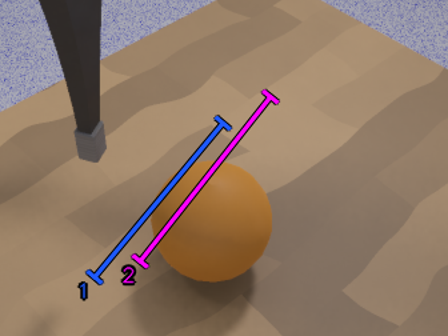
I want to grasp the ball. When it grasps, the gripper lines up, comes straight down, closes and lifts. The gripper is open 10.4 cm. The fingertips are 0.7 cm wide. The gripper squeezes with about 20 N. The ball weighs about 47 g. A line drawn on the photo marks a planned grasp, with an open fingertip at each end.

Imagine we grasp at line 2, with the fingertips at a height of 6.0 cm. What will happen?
The fingers miss it, and close on air.
